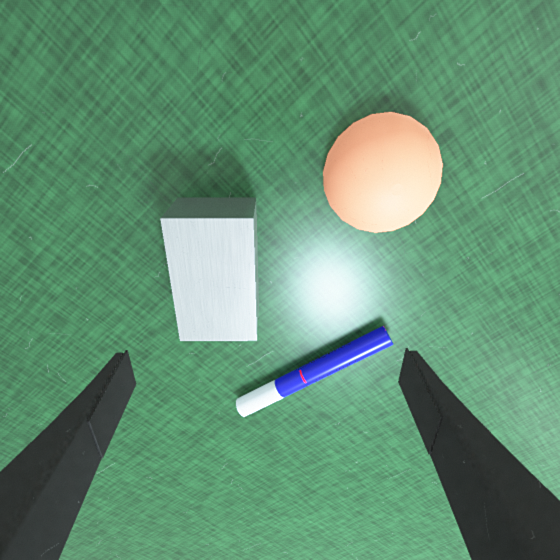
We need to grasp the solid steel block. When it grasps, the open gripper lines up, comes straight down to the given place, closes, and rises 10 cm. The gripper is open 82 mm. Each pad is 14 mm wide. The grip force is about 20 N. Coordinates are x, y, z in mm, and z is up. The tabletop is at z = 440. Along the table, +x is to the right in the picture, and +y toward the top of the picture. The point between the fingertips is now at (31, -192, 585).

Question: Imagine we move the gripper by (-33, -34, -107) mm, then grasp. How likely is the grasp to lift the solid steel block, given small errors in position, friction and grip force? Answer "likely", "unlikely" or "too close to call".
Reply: too close to call
